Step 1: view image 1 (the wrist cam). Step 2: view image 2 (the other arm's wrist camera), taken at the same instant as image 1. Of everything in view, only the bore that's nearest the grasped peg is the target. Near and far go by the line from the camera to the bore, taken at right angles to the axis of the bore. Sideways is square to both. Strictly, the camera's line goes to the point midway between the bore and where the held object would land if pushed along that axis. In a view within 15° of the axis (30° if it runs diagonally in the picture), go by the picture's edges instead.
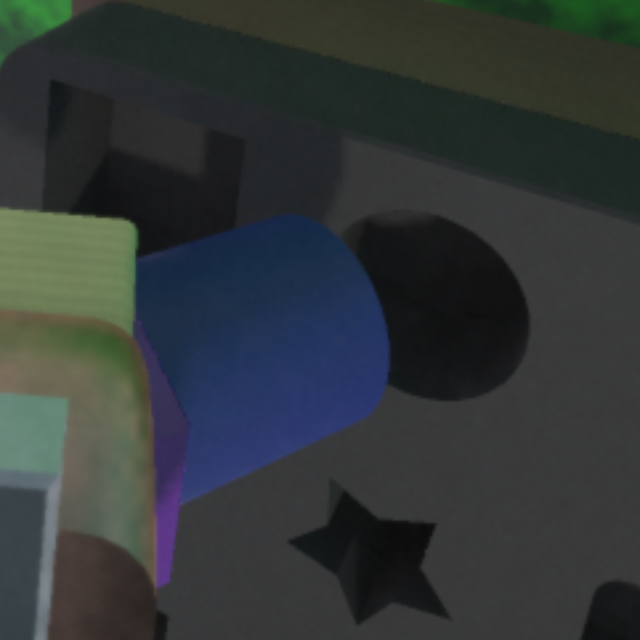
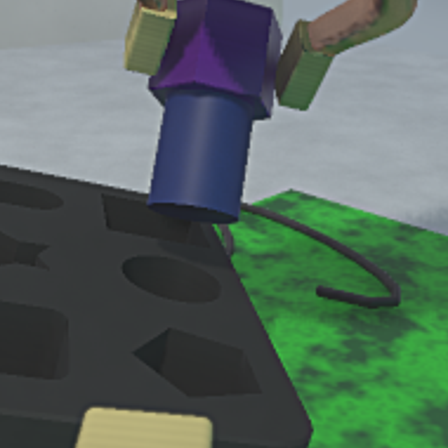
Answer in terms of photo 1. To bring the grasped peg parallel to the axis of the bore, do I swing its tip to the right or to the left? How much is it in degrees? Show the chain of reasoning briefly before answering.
Tip at [311, 317]
20 mm back along its center line: [195, 361]
If it were straight, that would be at [257, 402]
The difference has a component of 75.9 px to the left
At about 8.31 px/mm, that's 75.9 / 8.31 = 9.1 mm
Its rear end leans asin(9.1 / 20) = 27° that way, so its tip points to the right
Final answer: 27° left

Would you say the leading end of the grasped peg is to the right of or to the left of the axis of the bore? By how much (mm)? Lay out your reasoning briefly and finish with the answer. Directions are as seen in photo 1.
Tip at [311, 317], bore at [420, 306]
Gap along the axis ≈ 17.0 mm
Pushed straight in, it lands at [348, 258]
Its miss has a component of 86.0 px to the left
Scale that way ≈ 7.09 px/mm
Offset = 86.0 / 7.09 = 12.1 mm
Final answer: 12.1 mm left
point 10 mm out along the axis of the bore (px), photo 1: [403, 343]
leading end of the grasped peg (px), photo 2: [192, 213]
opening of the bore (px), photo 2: [172, 278]
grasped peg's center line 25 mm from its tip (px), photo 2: [205, 135]
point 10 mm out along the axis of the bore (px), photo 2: [180, 247]
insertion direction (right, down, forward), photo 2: [-0.26, 0.94, 0.22]
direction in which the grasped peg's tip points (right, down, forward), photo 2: [-0.15, 0.96, -0.25]
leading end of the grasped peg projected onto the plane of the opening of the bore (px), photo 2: [178, 264]

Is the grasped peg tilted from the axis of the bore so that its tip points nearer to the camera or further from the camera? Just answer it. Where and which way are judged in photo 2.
nearer

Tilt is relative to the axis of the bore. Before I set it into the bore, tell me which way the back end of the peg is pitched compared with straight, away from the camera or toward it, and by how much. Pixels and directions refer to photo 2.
Away from the camera by 27°
